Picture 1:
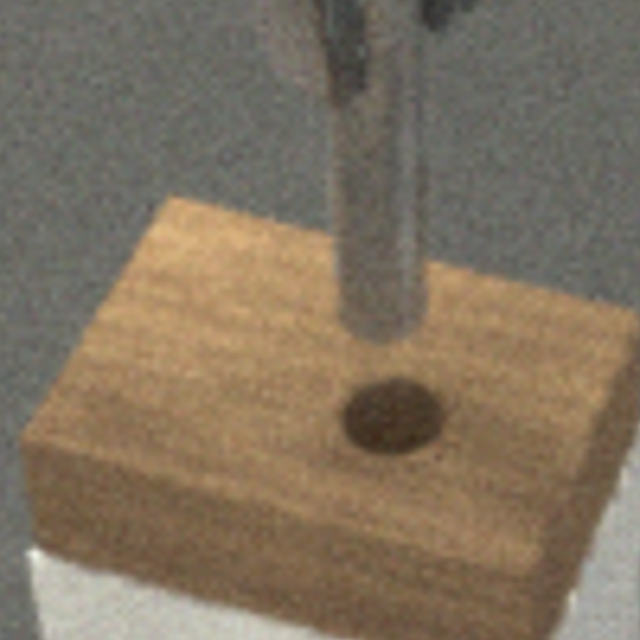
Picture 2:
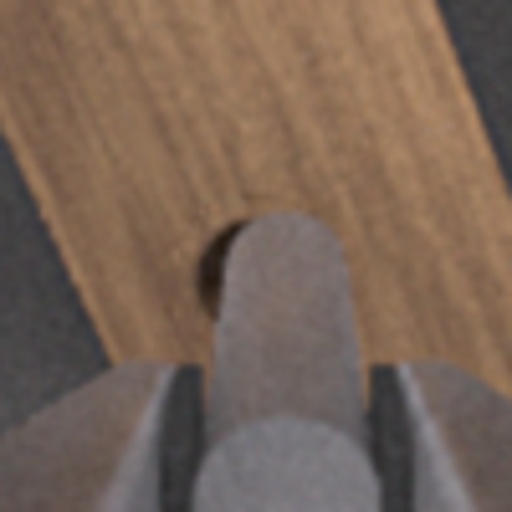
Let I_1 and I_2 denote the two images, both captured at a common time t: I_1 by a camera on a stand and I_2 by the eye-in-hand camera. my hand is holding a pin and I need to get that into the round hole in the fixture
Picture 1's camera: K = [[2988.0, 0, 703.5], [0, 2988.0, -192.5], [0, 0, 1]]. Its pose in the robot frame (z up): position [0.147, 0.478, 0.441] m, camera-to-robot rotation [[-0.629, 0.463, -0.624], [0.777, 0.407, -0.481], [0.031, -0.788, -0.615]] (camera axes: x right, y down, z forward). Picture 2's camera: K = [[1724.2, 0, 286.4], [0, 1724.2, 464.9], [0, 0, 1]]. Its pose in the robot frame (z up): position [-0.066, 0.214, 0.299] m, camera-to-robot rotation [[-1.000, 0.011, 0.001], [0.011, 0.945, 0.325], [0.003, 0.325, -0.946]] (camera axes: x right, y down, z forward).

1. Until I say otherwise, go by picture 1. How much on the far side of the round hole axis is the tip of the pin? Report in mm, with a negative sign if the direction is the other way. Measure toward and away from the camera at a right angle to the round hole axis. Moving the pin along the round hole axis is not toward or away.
+6.2
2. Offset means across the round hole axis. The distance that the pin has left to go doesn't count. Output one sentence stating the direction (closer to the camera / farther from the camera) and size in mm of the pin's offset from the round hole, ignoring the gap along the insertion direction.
The pin is 6.2 mm farther from the camera.
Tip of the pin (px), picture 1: (382, 309)
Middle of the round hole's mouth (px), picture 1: (393, 412)
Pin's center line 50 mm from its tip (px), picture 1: (372, 65)
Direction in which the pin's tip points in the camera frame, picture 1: [-0.04, 0.78, 0.62]
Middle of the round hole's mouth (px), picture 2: (257, 283)
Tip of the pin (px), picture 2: (286, 271)
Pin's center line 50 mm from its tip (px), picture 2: (286, 407)
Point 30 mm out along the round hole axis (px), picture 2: (253, 346)
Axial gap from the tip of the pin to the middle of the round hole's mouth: 16.1 mm
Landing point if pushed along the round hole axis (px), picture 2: (286, 242)
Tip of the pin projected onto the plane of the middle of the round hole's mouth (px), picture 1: (385, 381)
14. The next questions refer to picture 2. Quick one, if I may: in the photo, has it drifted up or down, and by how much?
Up, 5.1 mm
